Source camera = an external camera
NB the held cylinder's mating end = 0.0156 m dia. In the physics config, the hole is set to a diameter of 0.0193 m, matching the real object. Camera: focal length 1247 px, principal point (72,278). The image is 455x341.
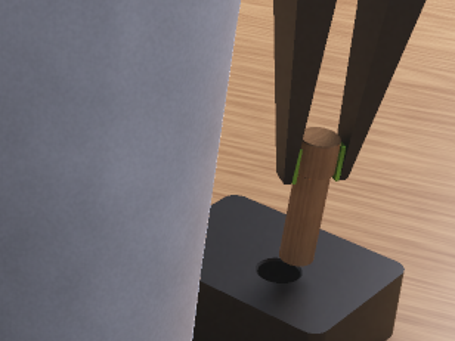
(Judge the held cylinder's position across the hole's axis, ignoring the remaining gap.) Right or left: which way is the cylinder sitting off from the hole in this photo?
right

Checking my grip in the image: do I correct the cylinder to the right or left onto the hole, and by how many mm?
Left, 7.0 mm

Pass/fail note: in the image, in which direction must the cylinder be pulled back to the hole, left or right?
Left

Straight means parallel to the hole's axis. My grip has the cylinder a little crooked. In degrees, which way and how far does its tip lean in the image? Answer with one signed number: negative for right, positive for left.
3.4°
